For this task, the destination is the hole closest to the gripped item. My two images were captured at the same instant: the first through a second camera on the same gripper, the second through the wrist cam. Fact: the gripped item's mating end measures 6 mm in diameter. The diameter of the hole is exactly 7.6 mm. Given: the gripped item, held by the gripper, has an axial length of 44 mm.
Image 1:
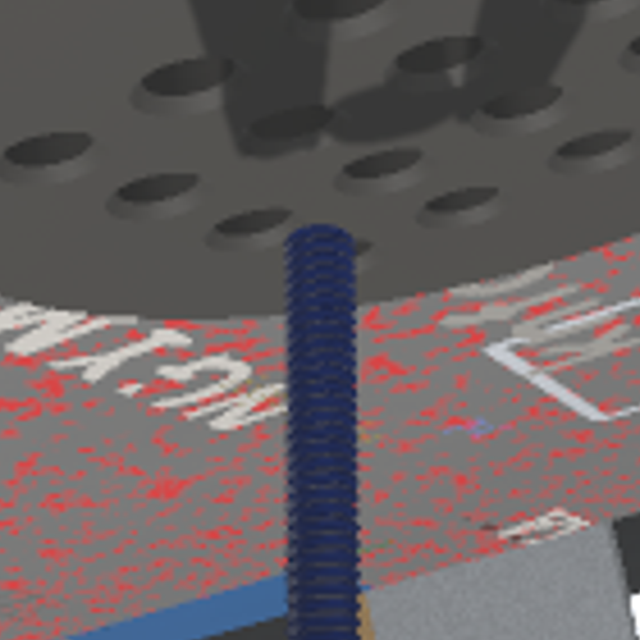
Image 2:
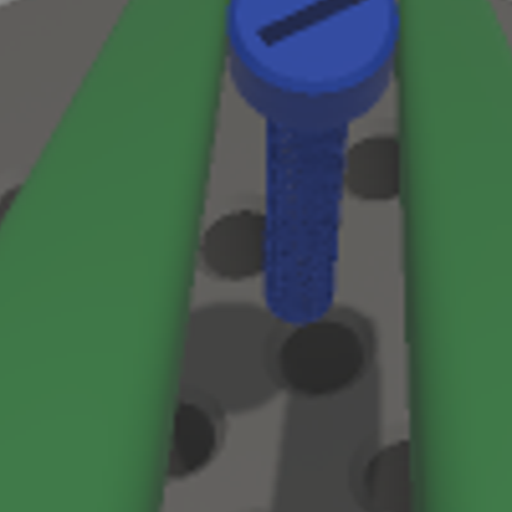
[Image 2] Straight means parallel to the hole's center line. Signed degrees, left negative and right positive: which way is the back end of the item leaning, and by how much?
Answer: +8°
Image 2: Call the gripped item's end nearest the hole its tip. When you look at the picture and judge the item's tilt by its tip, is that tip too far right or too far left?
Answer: The tip is too far left.
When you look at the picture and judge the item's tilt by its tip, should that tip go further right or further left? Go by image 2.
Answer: The tip should go further right.
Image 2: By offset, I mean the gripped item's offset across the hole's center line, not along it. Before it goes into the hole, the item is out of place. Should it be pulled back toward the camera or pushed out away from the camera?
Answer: Pushed out
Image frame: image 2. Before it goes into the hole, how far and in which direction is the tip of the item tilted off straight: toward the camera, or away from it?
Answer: 11° away from the camera
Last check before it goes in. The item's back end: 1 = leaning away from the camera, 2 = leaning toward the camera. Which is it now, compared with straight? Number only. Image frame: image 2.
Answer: 2
